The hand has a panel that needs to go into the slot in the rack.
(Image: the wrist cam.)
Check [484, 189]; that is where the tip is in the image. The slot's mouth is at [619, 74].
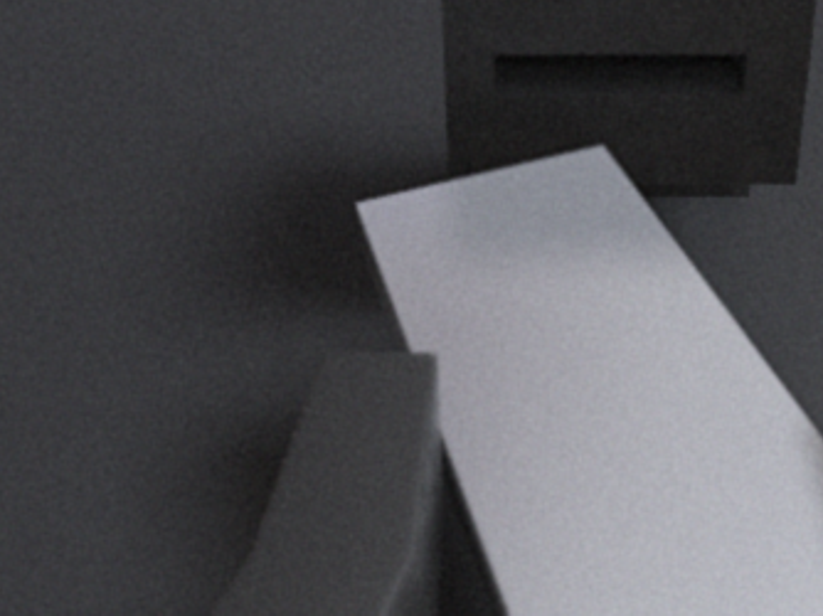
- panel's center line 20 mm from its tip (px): [551, 312]
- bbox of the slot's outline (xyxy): [493, 53, 746, 94]
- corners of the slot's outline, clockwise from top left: [493, 53], [746, 53], [743, 94], [493, 94]
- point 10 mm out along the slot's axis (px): [625, 124]
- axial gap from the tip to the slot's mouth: 11.4 mm
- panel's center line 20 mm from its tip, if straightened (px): [475, 326]
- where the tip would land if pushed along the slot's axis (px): [487, 128]
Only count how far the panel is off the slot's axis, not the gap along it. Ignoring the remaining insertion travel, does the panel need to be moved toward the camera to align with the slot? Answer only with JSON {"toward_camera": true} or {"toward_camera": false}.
{"toward_camera": true}
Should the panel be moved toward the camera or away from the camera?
toward the camera
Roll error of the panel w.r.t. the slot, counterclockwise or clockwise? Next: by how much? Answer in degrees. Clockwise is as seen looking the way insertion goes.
0 deg
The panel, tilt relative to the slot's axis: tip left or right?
left
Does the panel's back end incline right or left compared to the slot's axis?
right
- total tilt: 21 deg
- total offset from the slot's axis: 17.3 mm
